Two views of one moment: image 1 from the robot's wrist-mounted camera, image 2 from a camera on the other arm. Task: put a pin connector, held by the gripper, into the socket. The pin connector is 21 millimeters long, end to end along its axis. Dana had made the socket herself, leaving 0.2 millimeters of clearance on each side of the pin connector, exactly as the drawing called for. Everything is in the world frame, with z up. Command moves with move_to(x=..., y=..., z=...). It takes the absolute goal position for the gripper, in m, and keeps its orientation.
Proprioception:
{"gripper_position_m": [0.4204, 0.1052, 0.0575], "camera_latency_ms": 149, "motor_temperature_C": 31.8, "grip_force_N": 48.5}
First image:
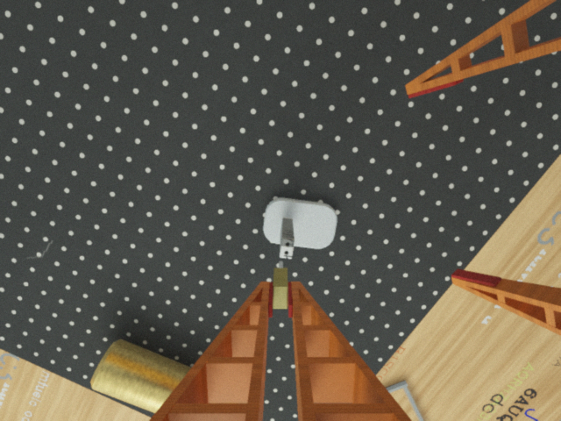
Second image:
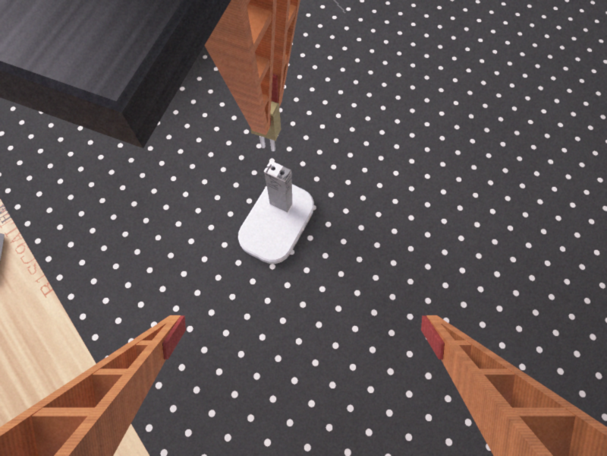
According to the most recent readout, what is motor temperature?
31.8 C
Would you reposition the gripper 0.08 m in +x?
move_to(x=0.5004, y=0.1052, z=0.0575)
